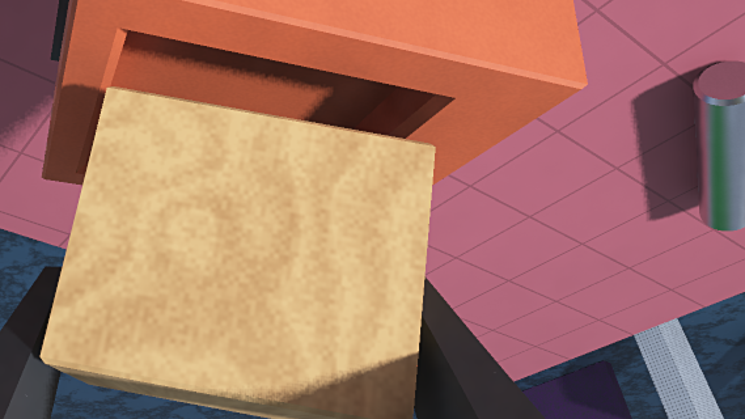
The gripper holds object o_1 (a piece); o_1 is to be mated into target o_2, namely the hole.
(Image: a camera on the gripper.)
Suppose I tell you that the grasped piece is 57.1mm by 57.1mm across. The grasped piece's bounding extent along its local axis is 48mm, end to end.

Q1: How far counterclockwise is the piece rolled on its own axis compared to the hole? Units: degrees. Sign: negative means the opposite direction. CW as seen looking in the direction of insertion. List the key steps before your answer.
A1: Across its leading end, its midline runs from (124, 146) to (385, 193)
Matched to the hole, that would run from (126, 135) to (373, 202)
So it's rolled about 13° counterclockwise
So: +13

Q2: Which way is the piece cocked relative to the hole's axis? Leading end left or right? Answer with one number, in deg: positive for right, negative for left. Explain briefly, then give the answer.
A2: Leading end at (254, 170)
30 mm back along its center line: (230, 310)
If it were straight, that would be at (250, 311)
The difference has a component of 19.7 px left
At about 5.13 px/mm, that's 19.7 / 5.13 = 3.8 mm
Its back end leans asin(3.8 / 30) = 7° that way, so its leading end points right
So: +7

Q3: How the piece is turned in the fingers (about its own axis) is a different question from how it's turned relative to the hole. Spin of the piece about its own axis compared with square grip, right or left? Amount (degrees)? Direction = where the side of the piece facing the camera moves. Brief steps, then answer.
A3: Across its leading end, its midline runs from (124, 146) to (385, 193)
Square in the fingers, that would run from (125, 148) to (386, 192)
So it's rolled about 2° right
So: 2° right

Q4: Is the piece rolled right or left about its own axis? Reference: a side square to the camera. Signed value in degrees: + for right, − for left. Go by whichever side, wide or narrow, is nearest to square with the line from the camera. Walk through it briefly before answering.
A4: Across its leading end, its midline runs from (124, 146) to (385, 193)
Square to the camera, that would run from (125, 148) to (386, 192)
So it's rolled about 2° right
So: +2

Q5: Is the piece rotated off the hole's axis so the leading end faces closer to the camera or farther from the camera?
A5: closer

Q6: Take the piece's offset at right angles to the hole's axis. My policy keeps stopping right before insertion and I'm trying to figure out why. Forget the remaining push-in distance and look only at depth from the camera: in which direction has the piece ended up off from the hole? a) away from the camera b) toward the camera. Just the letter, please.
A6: a
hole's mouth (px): (239, 140)
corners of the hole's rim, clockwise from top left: (127, 37), (440, 101), (311, 207), (85, 171)
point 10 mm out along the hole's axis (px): (238, 184)
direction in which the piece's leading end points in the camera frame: [0.18, -0.93, 0.31]
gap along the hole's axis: 5.4 mm
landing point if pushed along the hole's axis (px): (255, 146)
